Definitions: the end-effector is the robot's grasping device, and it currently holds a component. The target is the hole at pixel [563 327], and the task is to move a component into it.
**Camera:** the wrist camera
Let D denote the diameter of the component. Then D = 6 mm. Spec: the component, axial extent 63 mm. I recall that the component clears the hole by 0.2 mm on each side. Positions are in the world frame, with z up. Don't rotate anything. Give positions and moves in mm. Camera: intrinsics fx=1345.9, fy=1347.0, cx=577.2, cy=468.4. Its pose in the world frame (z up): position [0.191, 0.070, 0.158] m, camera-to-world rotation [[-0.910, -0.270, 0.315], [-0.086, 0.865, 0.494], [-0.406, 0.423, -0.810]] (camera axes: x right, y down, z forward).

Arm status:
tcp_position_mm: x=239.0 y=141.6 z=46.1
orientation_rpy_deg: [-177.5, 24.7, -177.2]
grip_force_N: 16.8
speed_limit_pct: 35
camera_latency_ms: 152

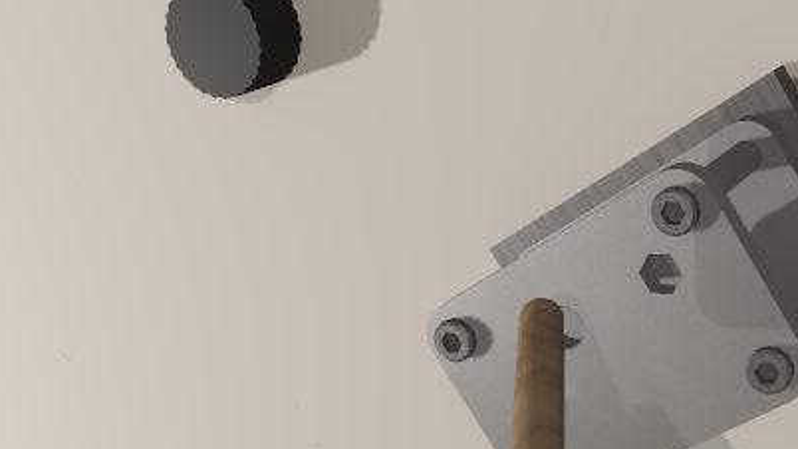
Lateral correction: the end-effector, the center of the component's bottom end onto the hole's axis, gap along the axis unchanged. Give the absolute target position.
x=242.6 y=150.2 z=46.1
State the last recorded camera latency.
152 ms
